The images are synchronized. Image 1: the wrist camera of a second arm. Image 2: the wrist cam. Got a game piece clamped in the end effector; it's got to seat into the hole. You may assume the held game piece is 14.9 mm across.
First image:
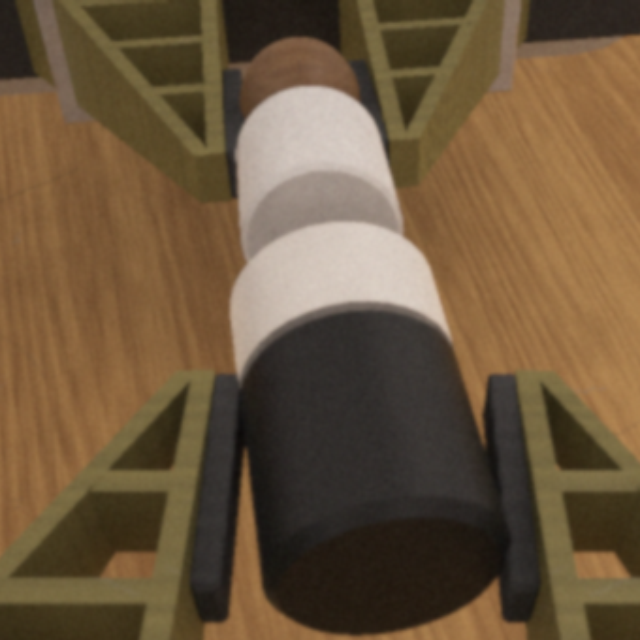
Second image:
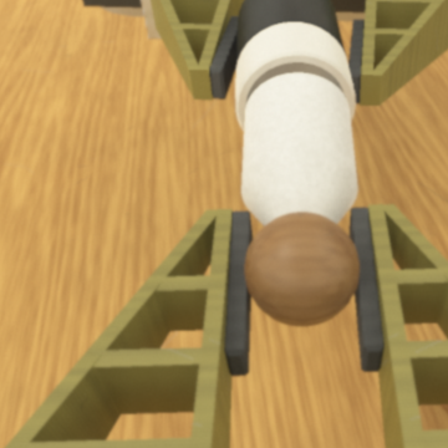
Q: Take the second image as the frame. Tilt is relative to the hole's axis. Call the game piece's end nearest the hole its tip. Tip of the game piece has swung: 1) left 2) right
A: 2
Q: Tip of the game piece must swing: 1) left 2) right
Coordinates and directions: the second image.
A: 1
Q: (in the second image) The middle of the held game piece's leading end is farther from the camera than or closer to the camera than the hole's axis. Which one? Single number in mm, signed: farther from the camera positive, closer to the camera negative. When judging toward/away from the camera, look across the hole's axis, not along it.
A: -2.5
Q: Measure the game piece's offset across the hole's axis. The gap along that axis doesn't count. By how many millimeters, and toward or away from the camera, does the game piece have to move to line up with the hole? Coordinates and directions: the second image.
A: 2.5 mm away from the camera.
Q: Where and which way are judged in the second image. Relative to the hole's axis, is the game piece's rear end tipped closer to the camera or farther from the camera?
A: farther
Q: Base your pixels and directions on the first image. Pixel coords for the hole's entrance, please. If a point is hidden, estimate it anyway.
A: (332, 301)
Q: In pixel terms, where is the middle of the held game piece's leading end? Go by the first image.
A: (323, 239)
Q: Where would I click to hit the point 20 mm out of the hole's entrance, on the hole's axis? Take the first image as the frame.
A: (304, 165)
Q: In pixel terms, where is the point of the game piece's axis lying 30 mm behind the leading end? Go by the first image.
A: (299, 93)
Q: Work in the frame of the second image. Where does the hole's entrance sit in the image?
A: (296, 108)
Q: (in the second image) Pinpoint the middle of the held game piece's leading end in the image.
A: (297, 114)
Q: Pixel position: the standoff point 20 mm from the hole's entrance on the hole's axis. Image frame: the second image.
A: (304, 192)
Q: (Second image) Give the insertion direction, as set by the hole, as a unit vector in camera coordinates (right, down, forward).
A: [-0.06, -0.70, 0.71]
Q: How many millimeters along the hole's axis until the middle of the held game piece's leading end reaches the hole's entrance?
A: 5.4 mm
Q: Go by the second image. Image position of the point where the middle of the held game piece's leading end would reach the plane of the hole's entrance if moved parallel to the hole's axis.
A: (295, 94)
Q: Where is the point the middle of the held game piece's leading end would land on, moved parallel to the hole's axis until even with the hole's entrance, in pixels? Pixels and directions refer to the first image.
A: (331, 280)
